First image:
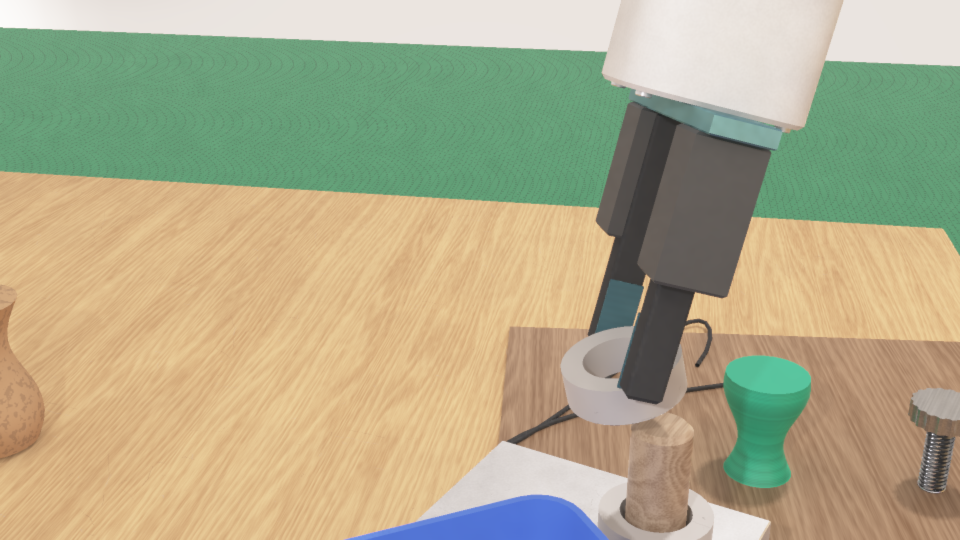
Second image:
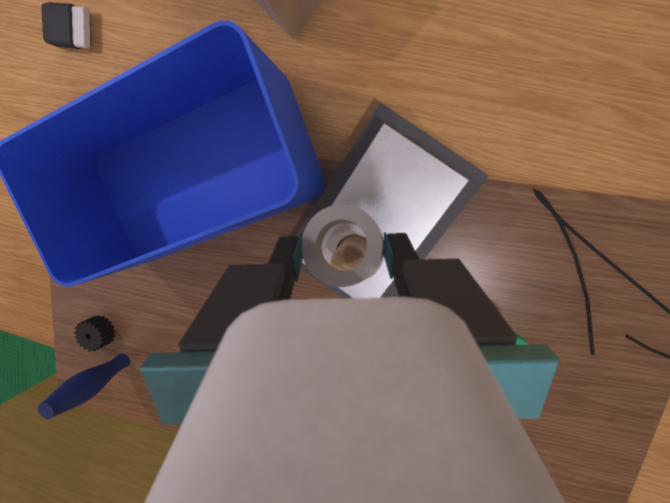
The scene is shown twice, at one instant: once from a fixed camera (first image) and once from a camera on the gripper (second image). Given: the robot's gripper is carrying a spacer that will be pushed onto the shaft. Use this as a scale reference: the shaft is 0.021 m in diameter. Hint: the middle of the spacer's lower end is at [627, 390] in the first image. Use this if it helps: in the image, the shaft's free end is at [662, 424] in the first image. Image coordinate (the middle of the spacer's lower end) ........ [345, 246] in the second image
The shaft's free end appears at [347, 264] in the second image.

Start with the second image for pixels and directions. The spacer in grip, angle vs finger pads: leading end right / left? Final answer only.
Right
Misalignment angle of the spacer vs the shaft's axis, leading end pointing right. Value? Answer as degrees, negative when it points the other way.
2
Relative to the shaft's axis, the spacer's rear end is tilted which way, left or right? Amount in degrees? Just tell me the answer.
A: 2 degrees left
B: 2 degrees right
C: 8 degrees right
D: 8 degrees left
A
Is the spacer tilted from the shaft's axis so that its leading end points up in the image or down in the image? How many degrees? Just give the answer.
13 degrees down
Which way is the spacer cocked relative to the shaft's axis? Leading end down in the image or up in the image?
Down
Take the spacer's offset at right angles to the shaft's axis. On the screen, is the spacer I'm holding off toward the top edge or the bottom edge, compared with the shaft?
top
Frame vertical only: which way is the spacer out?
Toward the top
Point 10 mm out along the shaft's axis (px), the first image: [664, 398]
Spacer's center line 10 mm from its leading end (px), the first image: [622, 365]
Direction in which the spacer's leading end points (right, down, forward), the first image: [0.21, 0.88, 0.42]
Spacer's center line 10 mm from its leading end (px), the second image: [342, 245]
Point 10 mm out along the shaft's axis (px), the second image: [345, 269]
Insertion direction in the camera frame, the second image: [0.16, -0.19, 0.97]
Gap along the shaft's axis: 13.0 mm
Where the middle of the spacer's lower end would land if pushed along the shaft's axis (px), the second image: [348, 242]
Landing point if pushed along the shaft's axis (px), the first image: [624, 425]
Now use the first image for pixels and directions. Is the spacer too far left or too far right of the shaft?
left
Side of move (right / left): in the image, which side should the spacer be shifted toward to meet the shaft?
Right
